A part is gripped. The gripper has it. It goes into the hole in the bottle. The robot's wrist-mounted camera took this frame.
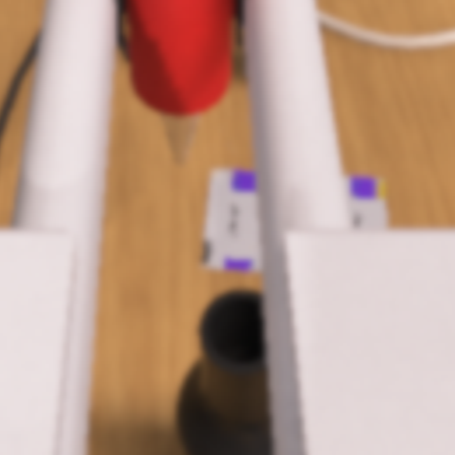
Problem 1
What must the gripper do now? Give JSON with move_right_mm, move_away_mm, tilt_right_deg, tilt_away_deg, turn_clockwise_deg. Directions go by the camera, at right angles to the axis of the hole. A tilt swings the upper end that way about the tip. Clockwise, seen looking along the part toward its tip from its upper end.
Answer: {"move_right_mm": 10.4, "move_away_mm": 0.5, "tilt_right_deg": -4, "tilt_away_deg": 2, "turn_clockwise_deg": 0}
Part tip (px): [180, 162]
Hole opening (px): [242, 329]
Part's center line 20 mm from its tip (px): [180, 96]
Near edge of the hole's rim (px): [246, 364]
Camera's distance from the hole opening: 23.9 cm
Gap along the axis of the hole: 66.7 mm
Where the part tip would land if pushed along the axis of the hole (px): [199, 335]
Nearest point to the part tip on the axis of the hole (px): [233, 155]
